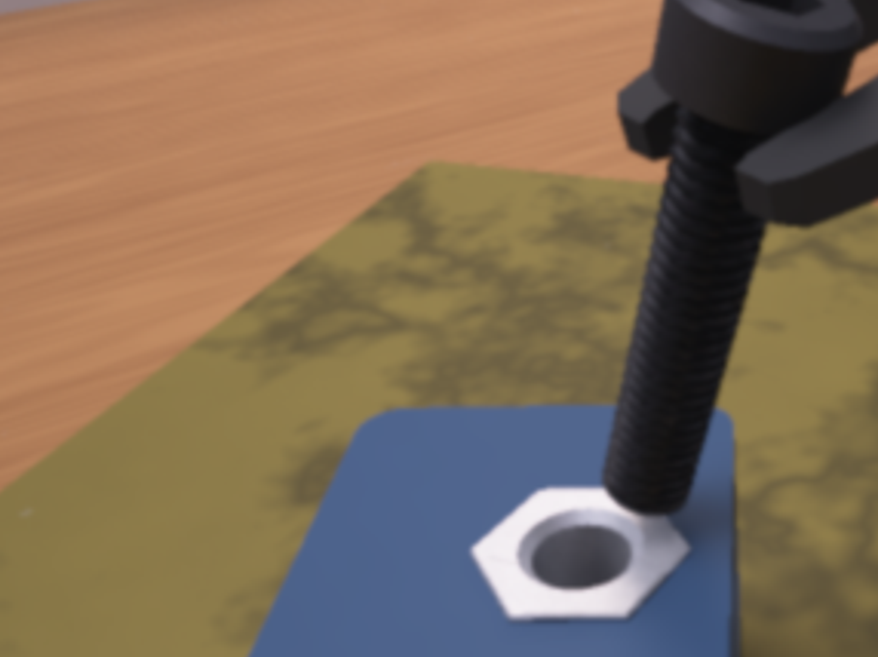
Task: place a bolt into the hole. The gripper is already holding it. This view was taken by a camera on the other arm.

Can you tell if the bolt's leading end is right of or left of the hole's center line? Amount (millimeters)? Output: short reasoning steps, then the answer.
Tip at (645, 487), hole at (580, 547)
Gap along the axis ≈ 4.6 mm
Pushed straight in, it lands at (648, 514)
Its miss has a component of 71.5 px right
Scale that way ≈ 7.71 px/mm
Offset = 71.5 / 7.71 = 9.3 mm
Answer: Right, 9.3 mm

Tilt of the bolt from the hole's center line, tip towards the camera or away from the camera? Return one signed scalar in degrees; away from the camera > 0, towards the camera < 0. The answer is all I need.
7

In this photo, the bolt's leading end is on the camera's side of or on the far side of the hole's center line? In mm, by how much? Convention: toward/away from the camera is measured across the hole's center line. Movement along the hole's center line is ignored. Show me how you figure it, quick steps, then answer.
Tip at (645, 487), hole at (580, 547)
Gap along the axis ≈ 4.6 mm
Pushed straight in, it lands at (648, 514)
Its miss has a component of 24.0 px away from the camera
Scale that way ≈ 4.89 px/mm
Offset = 24.0 / 4.89 = 4.9 mm
Answer: Far side, 4.9 mm

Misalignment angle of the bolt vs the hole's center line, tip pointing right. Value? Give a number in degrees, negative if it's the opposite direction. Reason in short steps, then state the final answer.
Tip at (645, 487)
50 mm back along its center line: (735, 127)
If it were straight, that would be at (605, 96)
The difference has a component of 121.6 px right
At about 9.95 px/mm, that's 121.6 / 9.95 = 12.2 mm
Its tail end leans asin(12.2 / 50) = 14° that way, so its tip points left
Answer: -14
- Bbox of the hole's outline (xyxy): [528, 515, 631, 581]
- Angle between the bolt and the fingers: 69 degrees
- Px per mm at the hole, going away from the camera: 5.0
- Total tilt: 16 degrees
